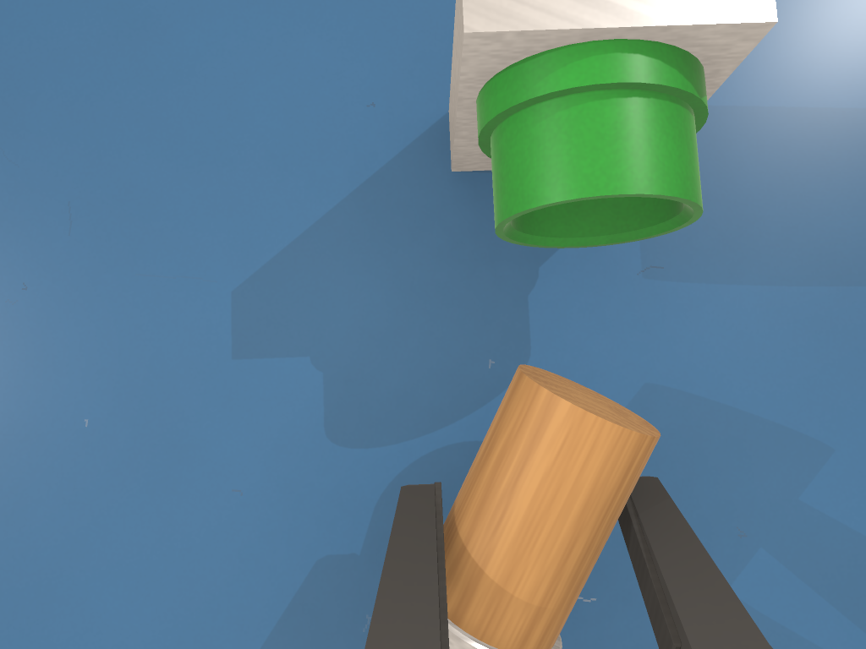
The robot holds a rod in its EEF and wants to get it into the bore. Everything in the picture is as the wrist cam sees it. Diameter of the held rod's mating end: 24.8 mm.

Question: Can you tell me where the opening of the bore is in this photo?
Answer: [595, 224]

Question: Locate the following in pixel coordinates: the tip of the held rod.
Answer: [588, 398]

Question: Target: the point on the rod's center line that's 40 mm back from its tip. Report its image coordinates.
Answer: [485, 608]

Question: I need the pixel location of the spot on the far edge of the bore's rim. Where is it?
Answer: [596, 243]

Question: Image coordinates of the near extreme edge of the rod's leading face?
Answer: [581, 408]

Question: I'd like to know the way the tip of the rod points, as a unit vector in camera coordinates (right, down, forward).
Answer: [0.41, -0.90, -0.13]

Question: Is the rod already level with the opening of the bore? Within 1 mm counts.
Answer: no

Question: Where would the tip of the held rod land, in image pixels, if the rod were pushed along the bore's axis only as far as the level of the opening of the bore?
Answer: [577, 234]

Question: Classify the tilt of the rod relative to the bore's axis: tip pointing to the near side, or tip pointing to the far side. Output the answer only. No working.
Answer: near side

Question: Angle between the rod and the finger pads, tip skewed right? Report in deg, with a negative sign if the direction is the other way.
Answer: 26

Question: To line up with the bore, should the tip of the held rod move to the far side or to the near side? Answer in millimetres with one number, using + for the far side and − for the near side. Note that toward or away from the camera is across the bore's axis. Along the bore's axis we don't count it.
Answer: -5.5

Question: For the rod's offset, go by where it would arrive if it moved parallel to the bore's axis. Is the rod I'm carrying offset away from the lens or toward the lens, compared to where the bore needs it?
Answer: It's offset away from the lens.

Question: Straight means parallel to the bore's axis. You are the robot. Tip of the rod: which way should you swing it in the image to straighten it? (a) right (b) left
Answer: b

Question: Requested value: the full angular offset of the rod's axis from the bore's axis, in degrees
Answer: 30 degrees
